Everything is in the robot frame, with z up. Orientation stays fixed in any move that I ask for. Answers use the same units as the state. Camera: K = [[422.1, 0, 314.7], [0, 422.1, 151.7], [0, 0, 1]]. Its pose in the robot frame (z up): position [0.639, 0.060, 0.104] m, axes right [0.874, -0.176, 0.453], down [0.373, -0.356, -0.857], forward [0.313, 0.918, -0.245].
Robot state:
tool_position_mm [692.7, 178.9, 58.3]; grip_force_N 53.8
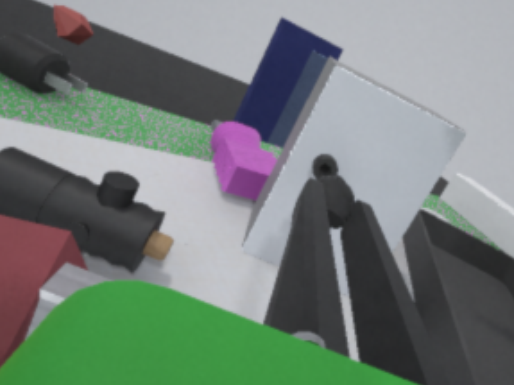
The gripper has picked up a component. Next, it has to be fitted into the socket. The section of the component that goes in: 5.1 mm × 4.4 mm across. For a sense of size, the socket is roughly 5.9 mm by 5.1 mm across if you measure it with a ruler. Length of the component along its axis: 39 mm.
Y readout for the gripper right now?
178.9 mm
